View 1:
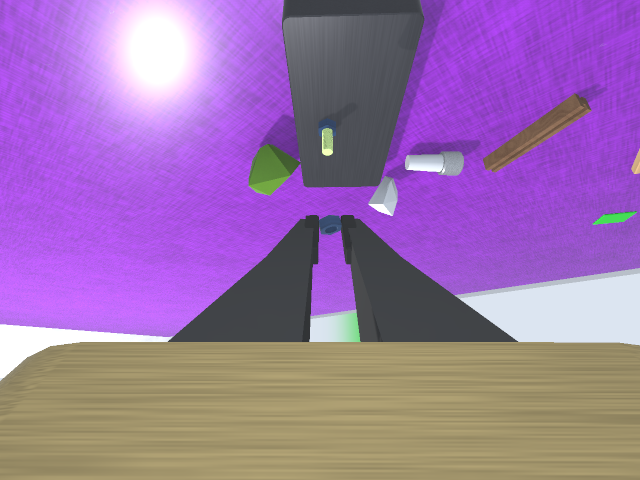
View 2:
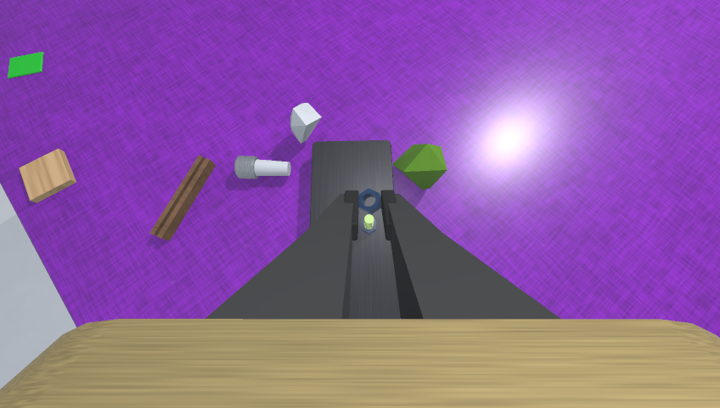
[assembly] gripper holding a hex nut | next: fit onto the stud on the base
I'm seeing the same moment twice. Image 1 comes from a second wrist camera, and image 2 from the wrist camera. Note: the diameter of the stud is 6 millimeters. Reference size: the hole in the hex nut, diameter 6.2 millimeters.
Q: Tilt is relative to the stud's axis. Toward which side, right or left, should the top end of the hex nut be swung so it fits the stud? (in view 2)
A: right
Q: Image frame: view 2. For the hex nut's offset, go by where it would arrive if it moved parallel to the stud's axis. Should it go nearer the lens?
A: No
